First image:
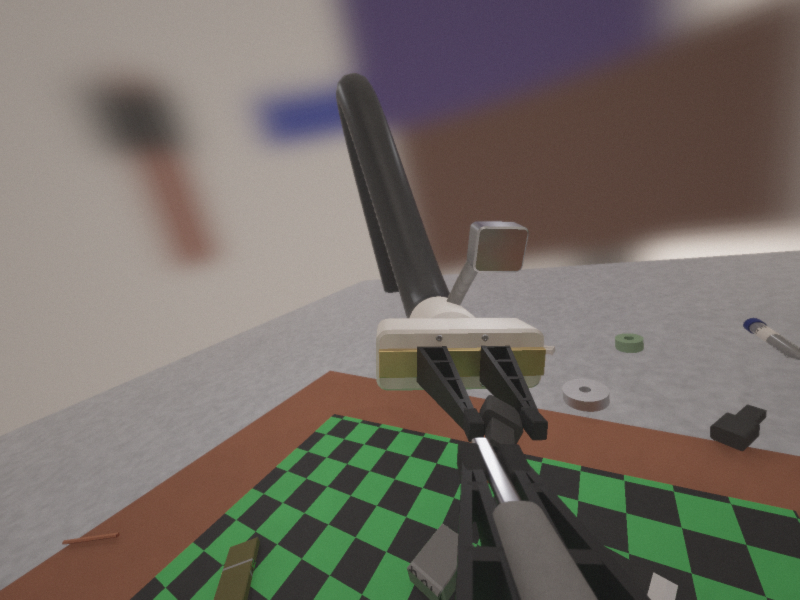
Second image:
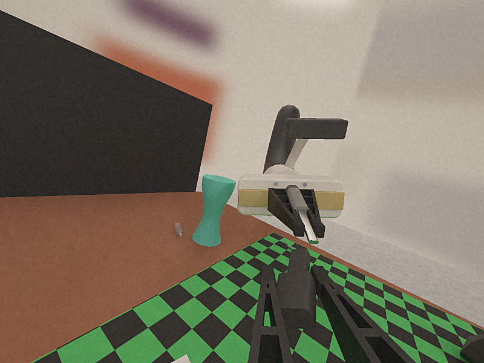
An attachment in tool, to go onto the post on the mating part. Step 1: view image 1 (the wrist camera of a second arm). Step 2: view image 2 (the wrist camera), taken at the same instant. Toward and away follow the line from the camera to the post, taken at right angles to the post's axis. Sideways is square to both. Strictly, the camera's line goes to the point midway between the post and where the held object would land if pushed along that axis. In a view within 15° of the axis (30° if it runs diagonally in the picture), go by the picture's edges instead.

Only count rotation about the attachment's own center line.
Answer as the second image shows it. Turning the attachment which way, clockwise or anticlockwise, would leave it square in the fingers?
Clockwise
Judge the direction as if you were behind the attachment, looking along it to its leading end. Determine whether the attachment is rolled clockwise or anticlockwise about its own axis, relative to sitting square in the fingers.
Anticlockwise
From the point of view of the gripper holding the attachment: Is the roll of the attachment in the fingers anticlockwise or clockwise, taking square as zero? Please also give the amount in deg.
26 deg anticlockwise
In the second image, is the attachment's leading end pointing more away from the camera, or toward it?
Away
